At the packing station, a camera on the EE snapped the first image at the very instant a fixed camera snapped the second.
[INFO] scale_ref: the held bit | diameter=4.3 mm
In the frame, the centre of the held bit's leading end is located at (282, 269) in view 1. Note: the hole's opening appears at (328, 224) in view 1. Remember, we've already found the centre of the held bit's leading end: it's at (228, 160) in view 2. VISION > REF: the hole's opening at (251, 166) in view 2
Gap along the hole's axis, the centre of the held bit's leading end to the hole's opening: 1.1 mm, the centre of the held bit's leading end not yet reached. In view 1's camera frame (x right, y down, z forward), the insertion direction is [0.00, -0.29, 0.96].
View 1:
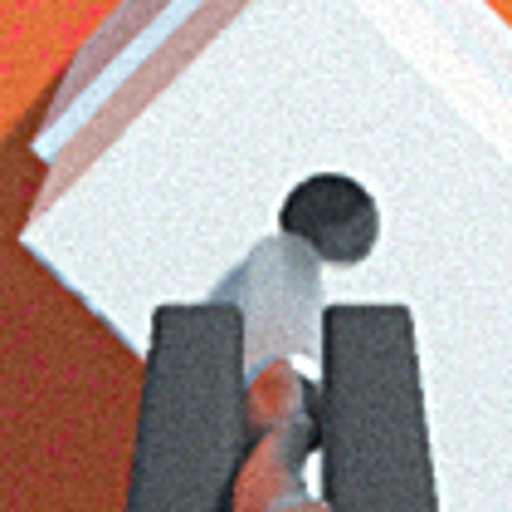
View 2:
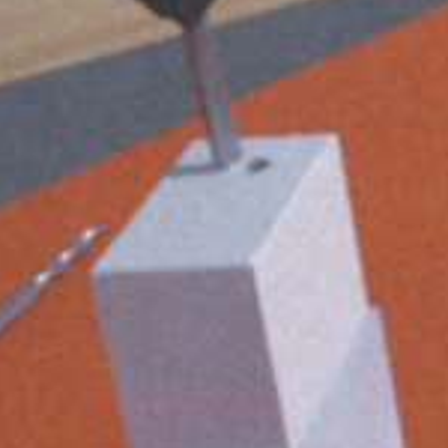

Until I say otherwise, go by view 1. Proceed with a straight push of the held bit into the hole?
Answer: No. Tilt the held bit's rear end 2.3° toward the top of the picture, pivoting on its leading end. Shift the held bit 2.5 mm to the right and 2.3 mm toward the top of the picture. Then guide it straight in.
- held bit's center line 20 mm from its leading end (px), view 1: (282, 375)
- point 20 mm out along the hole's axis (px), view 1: (333, 307)
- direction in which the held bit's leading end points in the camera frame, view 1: [0.00, -0.33, 0.94]
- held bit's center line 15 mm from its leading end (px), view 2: (204, 64)
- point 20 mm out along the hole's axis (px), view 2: (225, 36)
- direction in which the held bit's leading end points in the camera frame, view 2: [0.12, 0.89, 0.44]
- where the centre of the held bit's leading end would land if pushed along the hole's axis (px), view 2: (229, 166)
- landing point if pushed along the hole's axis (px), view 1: (282, 265)

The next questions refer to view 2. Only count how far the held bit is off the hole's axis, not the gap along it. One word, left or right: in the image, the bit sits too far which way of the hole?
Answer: left
